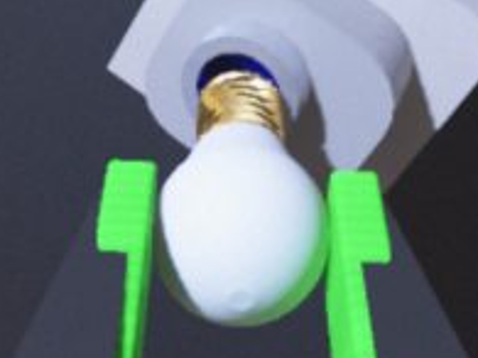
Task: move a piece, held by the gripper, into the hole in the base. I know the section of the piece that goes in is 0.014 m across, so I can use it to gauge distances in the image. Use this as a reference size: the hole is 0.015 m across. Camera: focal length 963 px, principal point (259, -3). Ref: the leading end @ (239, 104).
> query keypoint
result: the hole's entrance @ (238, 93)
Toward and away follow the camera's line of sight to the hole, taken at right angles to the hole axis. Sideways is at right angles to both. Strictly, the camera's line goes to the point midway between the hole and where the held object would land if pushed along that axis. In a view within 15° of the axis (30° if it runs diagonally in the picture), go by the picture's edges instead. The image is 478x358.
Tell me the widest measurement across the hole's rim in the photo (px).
90 px
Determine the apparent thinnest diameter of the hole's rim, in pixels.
75 px
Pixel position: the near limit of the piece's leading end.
(261, 75)
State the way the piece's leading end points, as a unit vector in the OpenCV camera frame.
[-0.02, -0.50, 0.87]
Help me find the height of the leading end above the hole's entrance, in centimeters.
0.3 cm
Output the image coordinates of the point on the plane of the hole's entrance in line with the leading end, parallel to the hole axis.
(246, 95)
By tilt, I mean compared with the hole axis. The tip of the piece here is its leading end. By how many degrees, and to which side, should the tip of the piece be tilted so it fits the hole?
21° to the right
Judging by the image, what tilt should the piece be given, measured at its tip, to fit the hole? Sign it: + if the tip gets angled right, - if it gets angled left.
21°
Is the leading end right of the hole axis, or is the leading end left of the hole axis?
right
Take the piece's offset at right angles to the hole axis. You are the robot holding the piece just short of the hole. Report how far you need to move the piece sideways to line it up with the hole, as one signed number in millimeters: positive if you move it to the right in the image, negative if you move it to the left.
-1 mm
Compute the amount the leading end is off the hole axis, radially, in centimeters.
0.2 cm
